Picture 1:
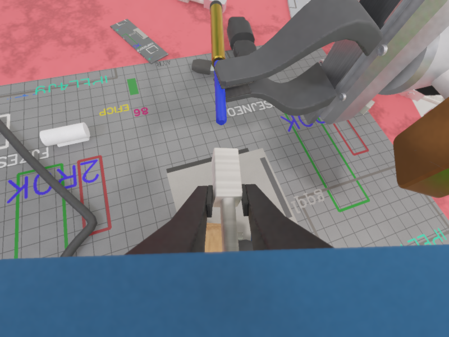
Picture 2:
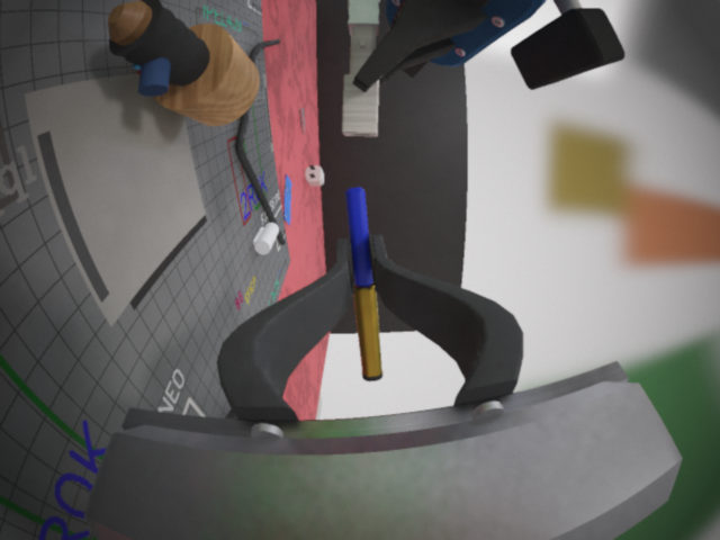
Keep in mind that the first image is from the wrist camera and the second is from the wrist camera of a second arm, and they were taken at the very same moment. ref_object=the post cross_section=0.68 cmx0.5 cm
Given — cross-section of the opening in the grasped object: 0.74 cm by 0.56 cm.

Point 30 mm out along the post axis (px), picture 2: (346, 105)
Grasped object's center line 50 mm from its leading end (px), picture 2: (364, 12)
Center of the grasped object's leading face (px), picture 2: (360, 134)

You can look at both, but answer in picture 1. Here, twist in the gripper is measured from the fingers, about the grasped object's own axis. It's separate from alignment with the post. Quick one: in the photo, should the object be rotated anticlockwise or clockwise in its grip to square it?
It should be rotated anticlockwise in its grip.

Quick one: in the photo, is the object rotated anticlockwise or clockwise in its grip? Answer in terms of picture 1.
It's rotated clockwise in its grip.
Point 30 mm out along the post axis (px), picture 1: (224, 182)

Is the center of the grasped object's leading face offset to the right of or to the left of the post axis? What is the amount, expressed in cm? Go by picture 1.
Right, 0.05 cm
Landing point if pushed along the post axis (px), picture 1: (222, 118)
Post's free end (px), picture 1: (221, 122)
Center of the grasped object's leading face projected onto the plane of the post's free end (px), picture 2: (365, 186)

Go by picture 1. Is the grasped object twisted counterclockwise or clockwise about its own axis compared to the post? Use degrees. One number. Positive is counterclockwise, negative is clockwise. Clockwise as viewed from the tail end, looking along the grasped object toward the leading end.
-4

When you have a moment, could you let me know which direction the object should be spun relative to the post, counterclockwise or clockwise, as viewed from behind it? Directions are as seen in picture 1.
Counterclockwise

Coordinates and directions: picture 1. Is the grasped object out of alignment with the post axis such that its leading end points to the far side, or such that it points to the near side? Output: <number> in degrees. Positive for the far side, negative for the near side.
7
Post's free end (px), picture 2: (354, 187)
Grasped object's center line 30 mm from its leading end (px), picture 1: (228, 225)

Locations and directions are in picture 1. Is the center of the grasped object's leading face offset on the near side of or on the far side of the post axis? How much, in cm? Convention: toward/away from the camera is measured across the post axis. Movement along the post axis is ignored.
Near side, 0.37 cm

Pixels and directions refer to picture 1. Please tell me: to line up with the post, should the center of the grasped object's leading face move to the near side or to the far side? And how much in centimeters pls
Far side, 0.37 cm
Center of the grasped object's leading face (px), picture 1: (224, 155)

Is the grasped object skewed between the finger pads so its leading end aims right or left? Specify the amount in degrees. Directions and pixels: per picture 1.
Left, 2°
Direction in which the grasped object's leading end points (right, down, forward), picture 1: [-0.06, -0.88, 0.48]
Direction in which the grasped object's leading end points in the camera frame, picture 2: [-0.03, 0.95, 0.32]
